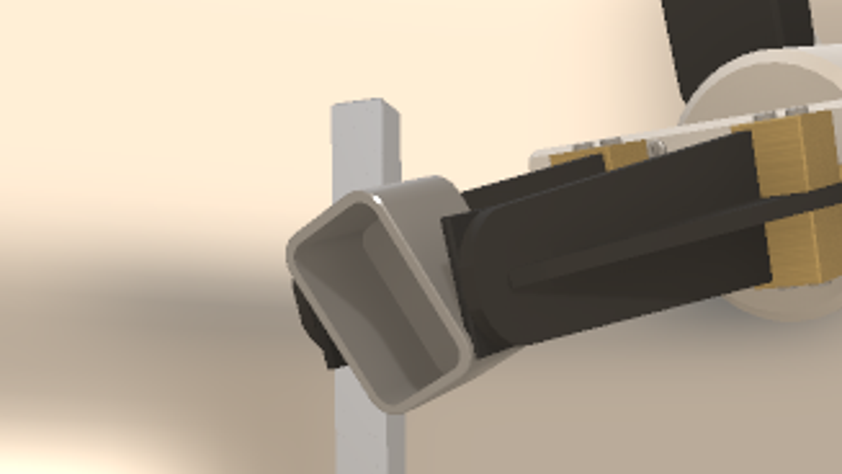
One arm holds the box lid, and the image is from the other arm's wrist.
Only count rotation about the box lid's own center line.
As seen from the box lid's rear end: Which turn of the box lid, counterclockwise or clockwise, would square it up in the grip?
Counterclockwise
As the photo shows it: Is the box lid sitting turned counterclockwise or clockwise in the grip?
Counterclockwise
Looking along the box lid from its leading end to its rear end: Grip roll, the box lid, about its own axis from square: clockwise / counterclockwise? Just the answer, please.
Counterclockwise
